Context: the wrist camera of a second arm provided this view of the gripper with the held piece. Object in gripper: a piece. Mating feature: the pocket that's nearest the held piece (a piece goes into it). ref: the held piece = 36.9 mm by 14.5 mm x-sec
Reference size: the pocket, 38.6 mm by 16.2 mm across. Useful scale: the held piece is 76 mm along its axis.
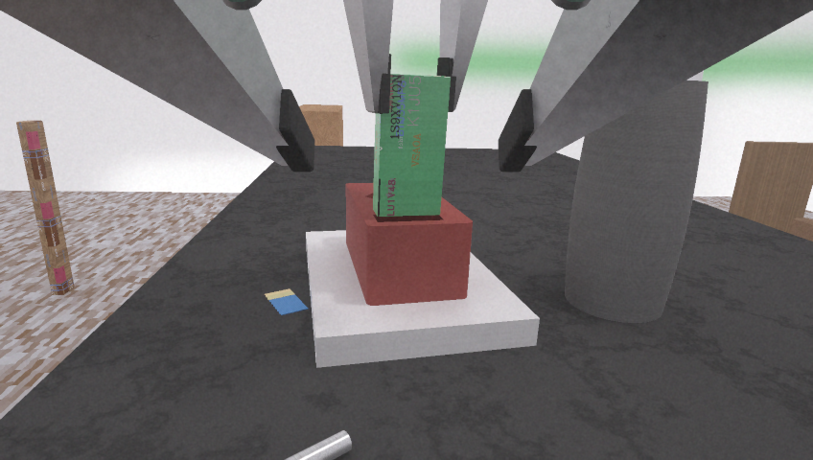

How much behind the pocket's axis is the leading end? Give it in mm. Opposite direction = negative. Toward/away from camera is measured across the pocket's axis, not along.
+3.6
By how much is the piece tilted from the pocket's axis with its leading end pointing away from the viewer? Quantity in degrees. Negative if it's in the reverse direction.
+2
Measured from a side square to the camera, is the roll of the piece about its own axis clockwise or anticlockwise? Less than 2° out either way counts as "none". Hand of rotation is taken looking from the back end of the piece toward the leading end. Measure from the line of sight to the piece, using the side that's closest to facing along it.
Anticlockwise
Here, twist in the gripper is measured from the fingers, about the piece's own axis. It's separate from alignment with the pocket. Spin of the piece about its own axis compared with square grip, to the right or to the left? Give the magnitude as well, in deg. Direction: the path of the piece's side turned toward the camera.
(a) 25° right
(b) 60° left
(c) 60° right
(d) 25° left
d
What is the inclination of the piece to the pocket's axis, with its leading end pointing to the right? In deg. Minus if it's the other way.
-1
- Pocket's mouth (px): [408, 217]
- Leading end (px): [406, 212]
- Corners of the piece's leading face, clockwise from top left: [372, 209], [432, 207], [440, 215], [377, 216]
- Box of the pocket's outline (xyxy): [372, 212, 444, 222]
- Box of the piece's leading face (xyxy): [372, 207, 440, 216]
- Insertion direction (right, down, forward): [-0.03, 0.96, 0.29]
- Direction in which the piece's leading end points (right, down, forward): [-0.05, 0.94, 0.33]
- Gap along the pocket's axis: 2.0 mm
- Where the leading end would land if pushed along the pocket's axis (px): [406, 215]
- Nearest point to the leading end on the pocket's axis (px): [408, 213]
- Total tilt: 2°
